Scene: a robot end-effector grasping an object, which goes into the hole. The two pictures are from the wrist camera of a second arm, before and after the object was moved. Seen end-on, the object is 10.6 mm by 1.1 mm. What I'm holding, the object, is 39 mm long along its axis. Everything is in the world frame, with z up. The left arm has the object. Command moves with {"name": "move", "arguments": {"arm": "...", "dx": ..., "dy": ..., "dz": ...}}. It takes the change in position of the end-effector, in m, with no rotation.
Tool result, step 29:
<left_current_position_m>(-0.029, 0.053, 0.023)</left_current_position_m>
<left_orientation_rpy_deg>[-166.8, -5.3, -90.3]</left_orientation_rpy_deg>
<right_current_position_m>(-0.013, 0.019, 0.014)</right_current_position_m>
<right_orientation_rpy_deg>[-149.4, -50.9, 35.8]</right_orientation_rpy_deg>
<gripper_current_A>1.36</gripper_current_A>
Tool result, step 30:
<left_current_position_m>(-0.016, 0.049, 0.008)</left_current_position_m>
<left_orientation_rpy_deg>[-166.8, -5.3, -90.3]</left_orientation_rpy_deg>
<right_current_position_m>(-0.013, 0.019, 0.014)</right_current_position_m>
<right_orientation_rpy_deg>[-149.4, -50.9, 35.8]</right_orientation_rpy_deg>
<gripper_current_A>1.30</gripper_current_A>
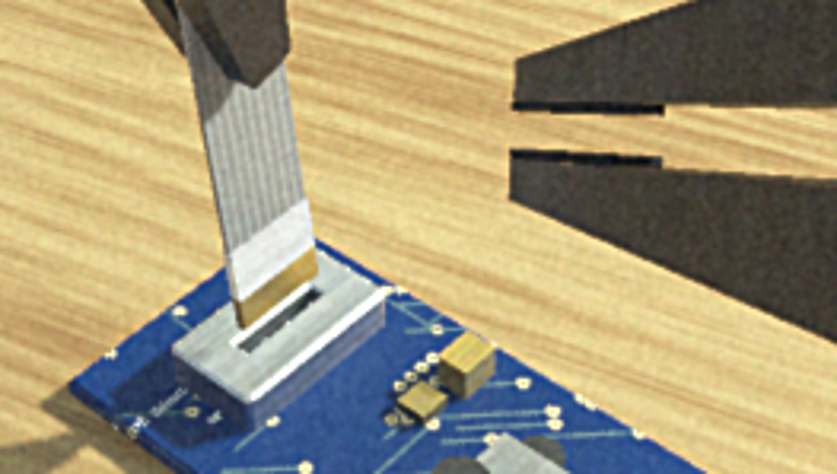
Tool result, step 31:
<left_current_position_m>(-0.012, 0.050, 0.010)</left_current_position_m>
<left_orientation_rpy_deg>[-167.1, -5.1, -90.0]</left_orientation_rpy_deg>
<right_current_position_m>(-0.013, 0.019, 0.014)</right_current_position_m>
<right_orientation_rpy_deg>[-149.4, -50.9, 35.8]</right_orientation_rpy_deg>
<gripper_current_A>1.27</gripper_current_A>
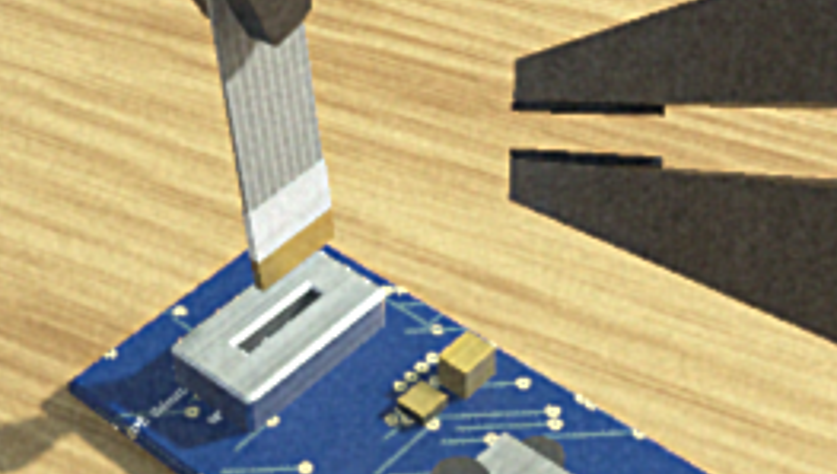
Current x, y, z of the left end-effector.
(-0.012, 0.050, 0.010)
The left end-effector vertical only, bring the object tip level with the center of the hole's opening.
{"name": "move", "arguments": {"arm": "left", "dx": 0.000, "dy": 0.000, "dz": -0.009}}
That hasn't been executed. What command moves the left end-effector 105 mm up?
{"name": "move", "arguments": {"arm": "left", "dx": 0.000, "dy": 0.000, "dz": 0.105}}
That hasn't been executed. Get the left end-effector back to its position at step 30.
{"name": "move", "arguments": {"arm": "left", "dx": -0.004, "dy": -0.001, "dz": -0.002}}
